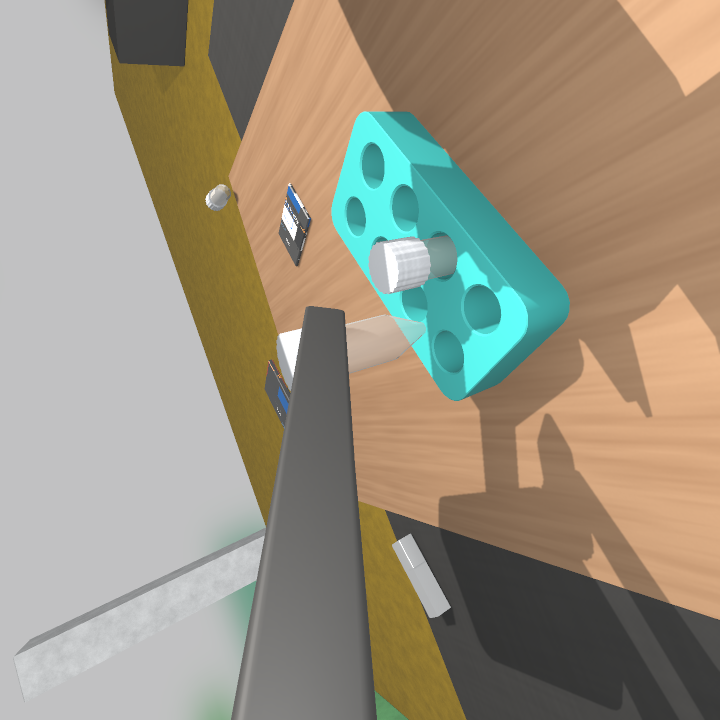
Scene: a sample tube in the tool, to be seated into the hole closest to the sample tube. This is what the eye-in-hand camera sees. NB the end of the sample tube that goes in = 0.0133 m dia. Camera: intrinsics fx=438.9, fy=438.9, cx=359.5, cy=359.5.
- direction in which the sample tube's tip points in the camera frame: [0.87, -0.25, 0.43]
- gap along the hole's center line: 23.9 mm
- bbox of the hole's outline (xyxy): [462, 286, 499, 334]
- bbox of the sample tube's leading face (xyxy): [419, 322, 426, 333]
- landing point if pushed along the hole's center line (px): [479, 310]
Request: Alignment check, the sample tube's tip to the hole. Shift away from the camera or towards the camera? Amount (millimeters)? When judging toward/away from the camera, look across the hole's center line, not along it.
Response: towards, 0.1 mm
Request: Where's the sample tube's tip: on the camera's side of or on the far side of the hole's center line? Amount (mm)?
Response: far side, 0.1 mm
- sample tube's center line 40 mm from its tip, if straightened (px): [300, 364]
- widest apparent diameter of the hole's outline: 49 px
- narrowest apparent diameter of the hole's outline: 36 px
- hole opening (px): [480, 310]
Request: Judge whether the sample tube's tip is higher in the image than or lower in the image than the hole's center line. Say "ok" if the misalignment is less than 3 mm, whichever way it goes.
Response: ok
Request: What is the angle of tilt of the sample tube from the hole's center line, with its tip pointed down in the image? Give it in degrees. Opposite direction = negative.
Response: +1
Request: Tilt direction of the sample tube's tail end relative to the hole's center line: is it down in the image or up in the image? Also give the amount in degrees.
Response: up, 1 deg
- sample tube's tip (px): [422, 328]
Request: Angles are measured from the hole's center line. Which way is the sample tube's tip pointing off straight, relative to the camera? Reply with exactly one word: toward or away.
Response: toward
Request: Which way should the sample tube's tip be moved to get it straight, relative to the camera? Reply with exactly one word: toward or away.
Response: away
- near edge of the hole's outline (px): [498, 305]
